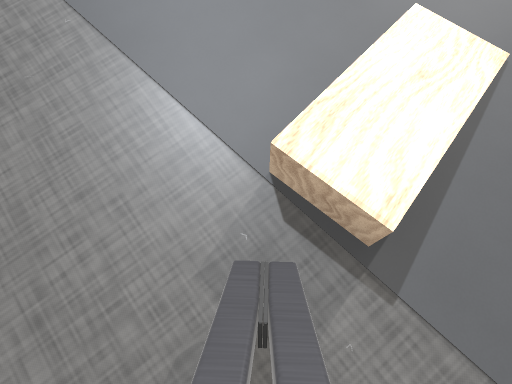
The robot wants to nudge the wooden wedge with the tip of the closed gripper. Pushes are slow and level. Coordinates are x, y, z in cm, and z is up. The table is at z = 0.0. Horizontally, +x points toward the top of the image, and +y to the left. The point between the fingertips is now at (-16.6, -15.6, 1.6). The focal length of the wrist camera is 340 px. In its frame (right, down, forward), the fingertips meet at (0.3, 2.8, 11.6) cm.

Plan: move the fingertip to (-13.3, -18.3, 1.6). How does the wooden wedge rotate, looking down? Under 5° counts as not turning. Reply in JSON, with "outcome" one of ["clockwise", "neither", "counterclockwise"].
{"outcome": "neither"}

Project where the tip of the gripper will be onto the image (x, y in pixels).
(336, 182)
